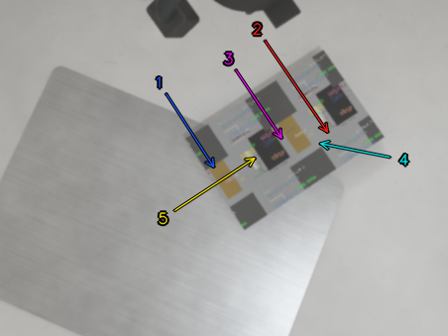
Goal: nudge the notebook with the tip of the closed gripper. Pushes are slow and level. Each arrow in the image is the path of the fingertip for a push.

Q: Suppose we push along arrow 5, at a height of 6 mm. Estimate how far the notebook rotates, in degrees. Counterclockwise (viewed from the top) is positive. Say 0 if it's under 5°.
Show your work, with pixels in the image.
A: The push goes from [174, 210] to [254, 158].
In the image, it goes mostly right.
The center of mass is at [284, 138].
The push's line passes through the center of mass.
Pushing right, through the center of mass, slides it with almost no turn.
Answer: 0
